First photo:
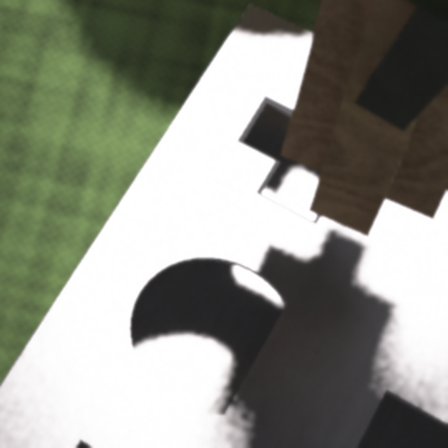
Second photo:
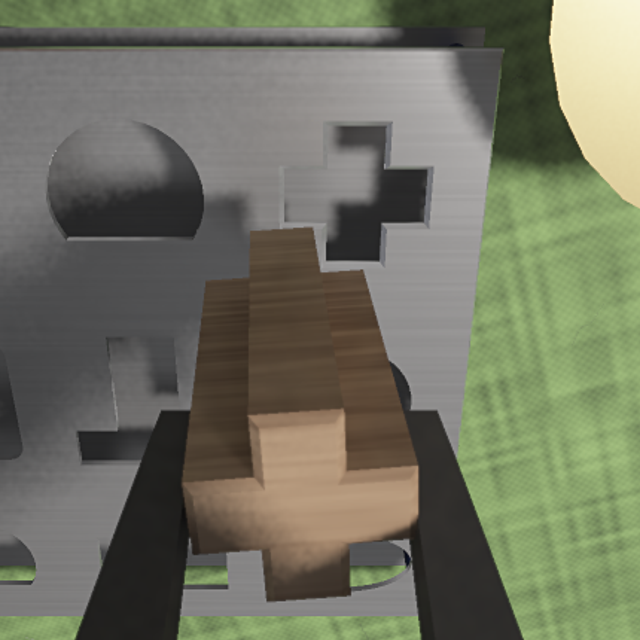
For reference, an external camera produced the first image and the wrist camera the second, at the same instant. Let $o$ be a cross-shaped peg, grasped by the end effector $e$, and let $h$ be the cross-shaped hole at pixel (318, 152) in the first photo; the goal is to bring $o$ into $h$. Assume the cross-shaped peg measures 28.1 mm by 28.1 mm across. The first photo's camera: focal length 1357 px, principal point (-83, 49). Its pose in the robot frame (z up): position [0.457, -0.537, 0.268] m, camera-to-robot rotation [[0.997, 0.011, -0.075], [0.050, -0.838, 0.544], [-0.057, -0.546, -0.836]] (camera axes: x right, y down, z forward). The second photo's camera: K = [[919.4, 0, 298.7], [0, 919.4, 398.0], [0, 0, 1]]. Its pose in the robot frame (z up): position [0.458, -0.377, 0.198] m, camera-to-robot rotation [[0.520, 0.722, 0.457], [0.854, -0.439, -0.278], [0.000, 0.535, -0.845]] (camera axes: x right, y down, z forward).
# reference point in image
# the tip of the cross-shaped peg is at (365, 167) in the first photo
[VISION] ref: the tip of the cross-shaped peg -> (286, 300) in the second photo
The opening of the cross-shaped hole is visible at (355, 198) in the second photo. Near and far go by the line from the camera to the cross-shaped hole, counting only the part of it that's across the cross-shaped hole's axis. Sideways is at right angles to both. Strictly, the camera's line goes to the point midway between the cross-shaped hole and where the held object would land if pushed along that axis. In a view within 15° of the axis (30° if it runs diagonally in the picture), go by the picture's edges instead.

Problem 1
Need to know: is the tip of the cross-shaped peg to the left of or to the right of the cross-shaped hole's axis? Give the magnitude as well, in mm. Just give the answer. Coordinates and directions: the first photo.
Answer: 9 mm right

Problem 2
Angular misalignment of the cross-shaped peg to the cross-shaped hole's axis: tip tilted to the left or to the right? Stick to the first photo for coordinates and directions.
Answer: Right

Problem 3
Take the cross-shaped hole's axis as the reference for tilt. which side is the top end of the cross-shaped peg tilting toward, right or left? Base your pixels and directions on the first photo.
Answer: left

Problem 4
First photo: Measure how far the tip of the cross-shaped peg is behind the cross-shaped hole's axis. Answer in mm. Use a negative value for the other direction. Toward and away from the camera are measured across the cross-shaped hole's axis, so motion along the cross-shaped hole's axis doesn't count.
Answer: -14

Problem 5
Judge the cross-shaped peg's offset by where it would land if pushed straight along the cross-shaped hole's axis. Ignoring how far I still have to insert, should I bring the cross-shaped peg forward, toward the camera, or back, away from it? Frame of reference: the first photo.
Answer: I should bring it back.

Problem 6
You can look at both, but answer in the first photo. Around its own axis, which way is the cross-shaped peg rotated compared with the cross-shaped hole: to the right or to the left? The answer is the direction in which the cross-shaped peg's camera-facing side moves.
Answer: Right

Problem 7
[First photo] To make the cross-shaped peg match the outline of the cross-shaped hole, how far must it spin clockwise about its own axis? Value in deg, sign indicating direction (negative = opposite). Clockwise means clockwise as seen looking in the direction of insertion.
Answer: 3.2

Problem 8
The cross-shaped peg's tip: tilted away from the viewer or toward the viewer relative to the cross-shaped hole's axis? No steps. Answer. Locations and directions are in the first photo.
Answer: Toward

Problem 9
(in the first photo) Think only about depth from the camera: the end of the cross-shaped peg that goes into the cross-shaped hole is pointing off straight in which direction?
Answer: Toward the camera

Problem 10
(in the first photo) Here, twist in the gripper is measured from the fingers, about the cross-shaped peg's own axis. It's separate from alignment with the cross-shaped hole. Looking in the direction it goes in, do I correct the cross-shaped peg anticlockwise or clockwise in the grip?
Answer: clockwise

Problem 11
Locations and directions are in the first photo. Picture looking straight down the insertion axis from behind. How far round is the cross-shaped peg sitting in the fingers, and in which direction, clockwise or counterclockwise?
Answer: 3.3° counterclockwise
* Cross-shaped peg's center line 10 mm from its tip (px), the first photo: (376, 137)
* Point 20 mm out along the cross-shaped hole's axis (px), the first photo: (338, 101)
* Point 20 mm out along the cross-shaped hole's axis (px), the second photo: (361, 237)
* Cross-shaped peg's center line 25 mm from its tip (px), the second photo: (291, 364)
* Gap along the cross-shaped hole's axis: 25 mm
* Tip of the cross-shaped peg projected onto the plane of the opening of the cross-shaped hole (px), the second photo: (287, 246)
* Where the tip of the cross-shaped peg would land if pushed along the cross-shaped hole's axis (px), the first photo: (337, 228)
